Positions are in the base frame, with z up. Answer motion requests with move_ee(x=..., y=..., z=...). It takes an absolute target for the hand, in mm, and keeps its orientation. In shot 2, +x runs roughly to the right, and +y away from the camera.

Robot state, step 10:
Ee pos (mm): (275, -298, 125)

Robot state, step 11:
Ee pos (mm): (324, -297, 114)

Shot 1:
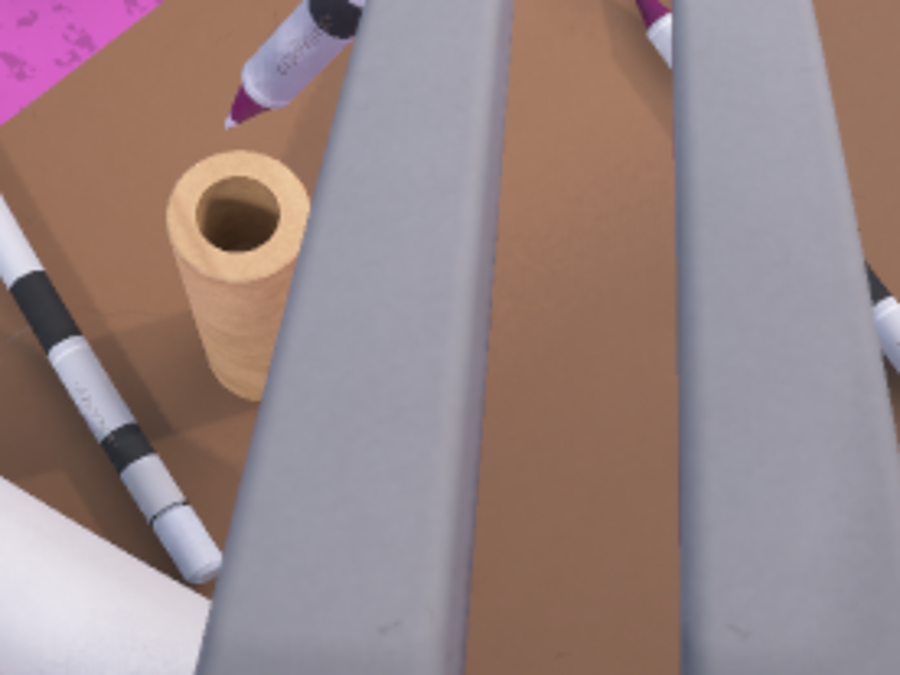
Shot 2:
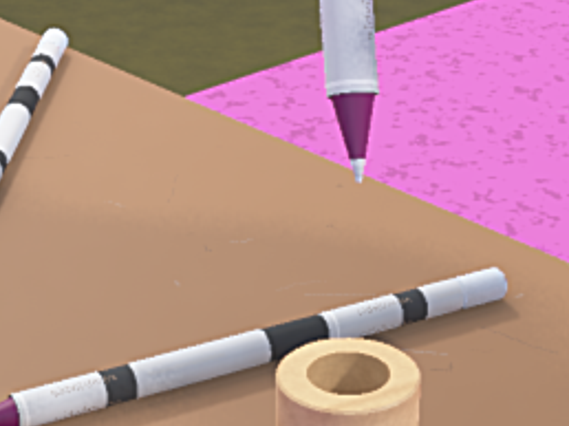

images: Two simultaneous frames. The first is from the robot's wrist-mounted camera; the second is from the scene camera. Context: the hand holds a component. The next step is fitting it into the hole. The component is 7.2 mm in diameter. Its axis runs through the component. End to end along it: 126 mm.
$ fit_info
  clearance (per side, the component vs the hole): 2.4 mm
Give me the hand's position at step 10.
(275, -298, 125)
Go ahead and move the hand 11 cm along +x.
move_ee(x=434, y=-297, z=114)
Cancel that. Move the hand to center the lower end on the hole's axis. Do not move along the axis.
move_ee(x=323, y=-298, z=114)
